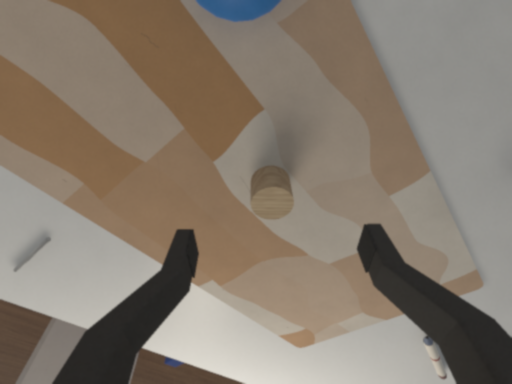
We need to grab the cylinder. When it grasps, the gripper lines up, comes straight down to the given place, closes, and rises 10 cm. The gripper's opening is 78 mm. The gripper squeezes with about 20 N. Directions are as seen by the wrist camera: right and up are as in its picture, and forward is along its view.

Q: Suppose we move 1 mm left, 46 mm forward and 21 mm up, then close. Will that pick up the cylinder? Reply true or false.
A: true

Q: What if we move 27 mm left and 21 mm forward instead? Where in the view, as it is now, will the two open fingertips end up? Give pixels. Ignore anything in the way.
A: [155, 234] and [296, 230]

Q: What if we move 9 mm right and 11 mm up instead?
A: [215, 218] and [378, 214]

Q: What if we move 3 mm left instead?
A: [190, 241] and [353, 236]

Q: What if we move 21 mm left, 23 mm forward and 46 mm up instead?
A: [168, 151] and [307, 147]

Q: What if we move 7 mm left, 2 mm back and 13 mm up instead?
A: [179, 213] and [346, 209]

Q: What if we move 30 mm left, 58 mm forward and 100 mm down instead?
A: [170, 372] and [284, 369]
